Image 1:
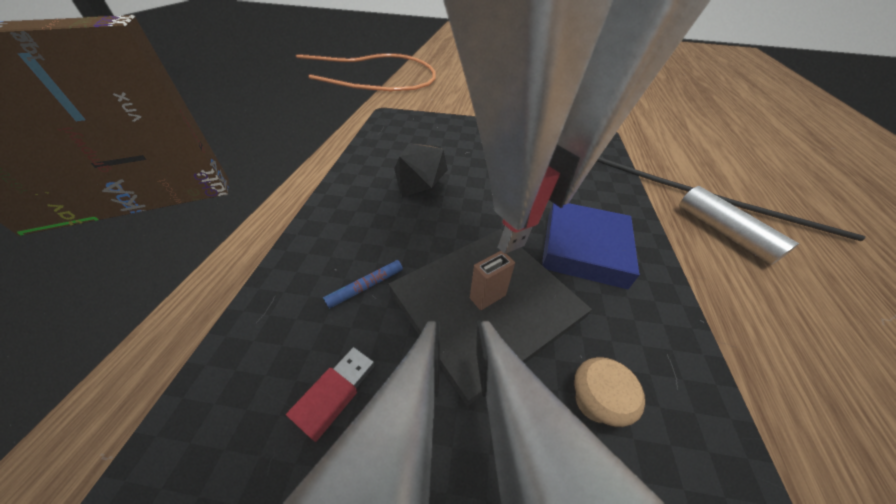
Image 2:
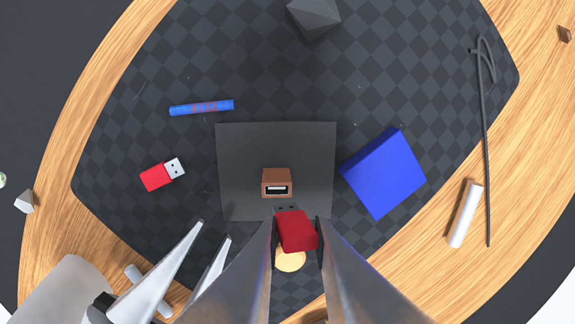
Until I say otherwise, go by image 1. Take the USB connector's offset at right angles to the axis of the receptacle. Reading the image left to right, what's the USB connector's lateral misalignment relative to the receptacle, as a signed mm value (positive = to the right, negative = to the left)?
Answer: +5.0 mm
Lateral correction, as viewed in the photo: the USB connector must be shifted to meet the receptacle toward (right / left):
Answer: Left
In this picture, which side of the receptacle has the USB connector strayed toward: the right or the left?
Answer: It has strayed toward the right.
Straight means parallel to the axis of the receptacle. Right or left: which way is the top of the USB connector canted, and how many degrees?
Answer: Right, 6 degrees
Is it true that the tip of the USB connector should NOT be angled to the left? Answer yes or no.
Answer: yes
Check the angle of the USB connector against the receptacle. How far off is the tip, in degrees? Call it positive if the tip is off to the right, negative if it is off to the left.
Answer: -6°
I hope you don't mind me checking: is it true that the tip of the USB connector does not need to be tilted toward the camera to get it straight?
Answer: Yes
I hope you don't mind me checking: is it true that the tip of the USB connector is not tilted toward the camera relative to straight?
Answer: No
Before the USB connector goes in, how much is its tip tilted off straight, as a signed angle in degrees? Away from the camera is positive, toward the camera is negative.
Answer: -8°
